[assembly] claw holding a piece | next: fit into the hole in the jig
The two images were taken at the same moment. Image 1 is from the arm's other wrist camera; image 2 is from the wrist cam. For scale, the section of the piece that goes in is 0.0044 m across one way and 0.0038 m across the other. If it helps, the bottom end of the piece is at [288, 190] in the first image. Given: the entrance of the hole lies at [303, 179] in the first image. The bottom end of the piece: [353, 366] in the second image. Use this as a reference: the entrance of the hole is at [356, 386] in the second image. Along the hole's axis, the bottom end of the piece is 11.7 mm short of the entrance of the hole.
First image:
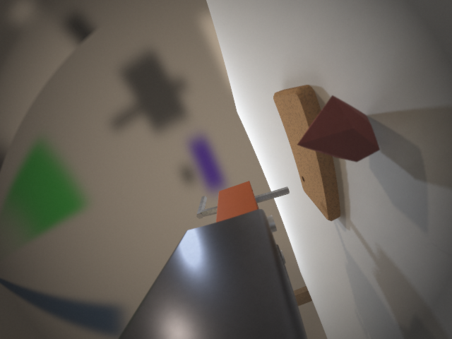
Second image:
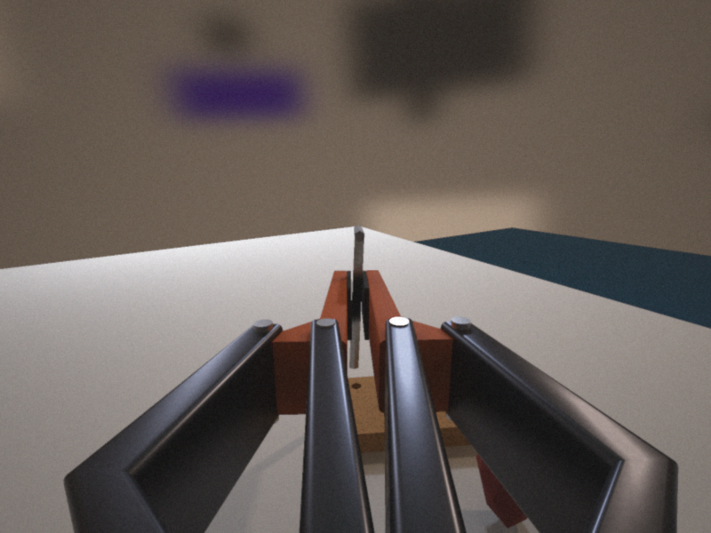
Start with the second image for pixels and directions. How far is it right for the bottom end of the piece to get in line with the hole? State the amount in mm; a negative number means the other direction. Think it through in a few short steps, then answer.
Tip at [353, 366], hole at [356, 386]
Gap along the axis ≈ 11.7 mm
Pushed straight in, it lands at [355, 391]
Its miss has a component of 1.0 px left
Scale that way ≈ 2.3 px/mm
Offset = 1.0 / 2.3 = 0.4 mm
Answer: +0.4
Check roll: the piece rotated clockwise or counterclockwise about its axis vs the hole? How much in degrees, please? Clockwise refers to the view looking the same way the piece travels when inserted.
Unclear from this view: probably between 12° clockwise and 28° counterclockwise. I'd look again from closer, or from another side.
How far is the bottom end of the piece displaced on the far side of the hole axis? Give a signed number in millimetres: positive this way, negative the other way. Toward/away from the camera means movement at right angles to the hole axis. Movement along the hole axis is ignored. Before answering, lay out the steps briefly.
The second image: tip at [353, 366], hole at [356, 386]
The first image: tip at [288, 190], hole at [303, 179]
Let g be the gap along the axis, d the offset away from the second image's camera, and s the offset to the right in the second image
s ≈ -0.4 mm
In the second image it looks 7.7 mm out along the axis: 0.84 g + 0.55 d = 7.7
In the first image it looks 2.3 mm across the axis (down is positive): -0.5 d - 0.87 s = 2.3
Solving: g = 11.7 mm, d = -3.9 mm
Answer: -3.9
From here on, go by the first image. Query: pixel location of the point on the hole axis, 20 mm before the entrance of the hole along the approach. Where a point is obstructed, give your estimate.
[274, 192]
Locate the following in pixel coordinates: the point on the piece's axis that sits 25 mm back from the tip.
[248, 201]
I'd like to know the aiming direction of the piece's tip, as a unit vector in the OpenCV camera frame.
[0.95, -0.28, -0.13]
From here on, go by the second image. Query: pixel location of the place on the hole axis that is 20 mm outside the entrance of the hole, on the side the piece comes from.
[353, 344]
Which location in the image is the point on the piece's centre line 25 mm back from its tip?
[356, 310]
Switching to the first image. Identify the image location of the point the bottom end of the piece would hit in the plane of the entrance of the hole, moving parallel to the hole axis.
[305, 182]
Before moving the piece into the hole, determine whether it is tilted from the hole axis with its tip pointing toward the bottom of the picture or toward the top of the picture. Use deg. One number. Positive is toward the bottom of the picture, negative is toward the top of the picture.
+6
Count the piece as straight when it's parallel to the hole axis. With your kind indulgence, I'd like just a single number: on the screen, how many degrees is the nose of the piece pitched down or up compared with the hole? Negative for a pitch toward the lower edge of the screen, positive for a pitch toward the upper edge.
-6°
